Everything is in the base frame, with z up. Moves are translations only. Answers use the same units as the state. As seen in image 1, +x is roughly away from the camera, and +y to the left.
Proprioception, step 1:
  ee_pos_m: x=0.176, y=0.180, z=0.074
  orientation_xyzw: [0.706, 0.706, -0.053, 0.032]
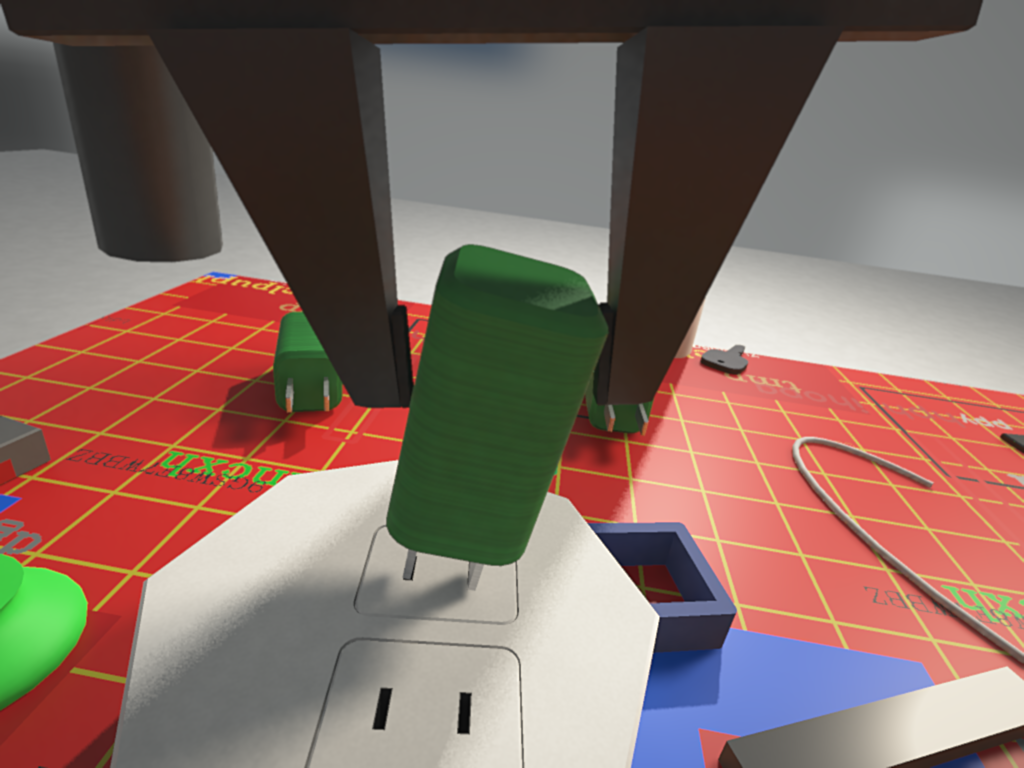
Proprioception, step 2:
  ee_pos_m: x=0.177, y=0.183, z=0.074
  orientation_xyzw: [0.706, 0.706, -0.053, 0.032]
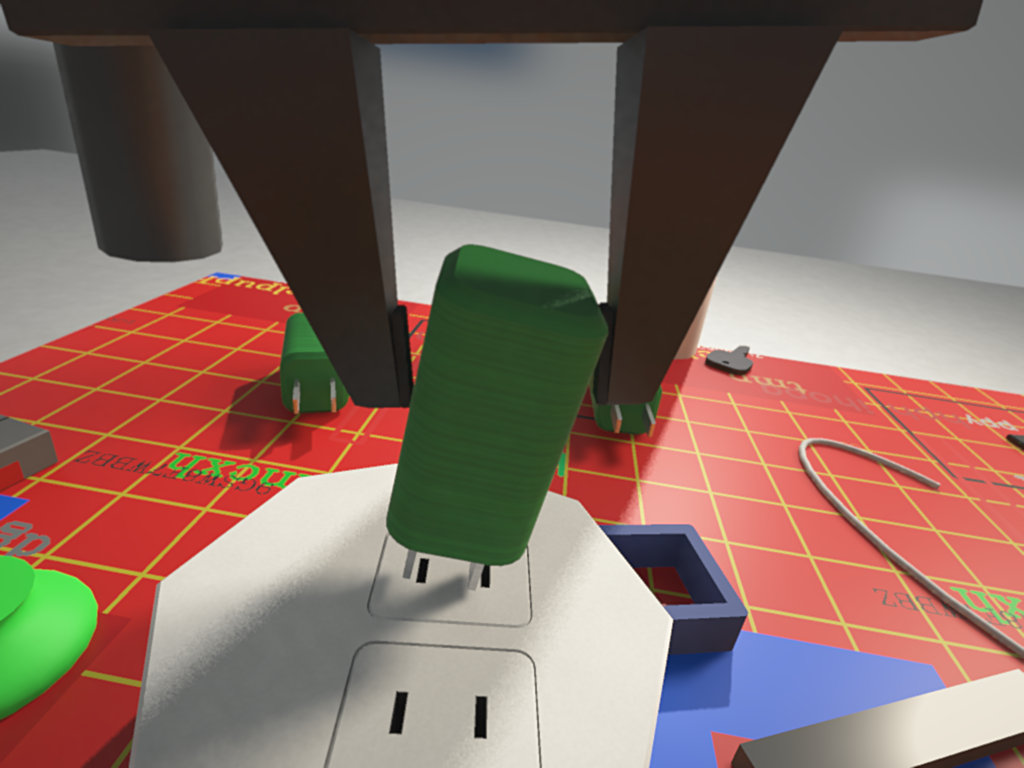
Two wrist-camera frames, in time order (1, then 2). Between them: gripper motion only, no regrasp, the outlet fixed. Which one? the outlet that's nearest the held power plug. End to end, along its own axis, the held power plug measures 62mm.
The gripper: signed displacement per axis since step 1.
x=0.001, y=0.003, z=0.000
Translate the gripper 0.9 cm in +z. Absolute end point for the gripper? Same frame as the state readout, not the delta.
x=0.177, y=0.183, z=0.083
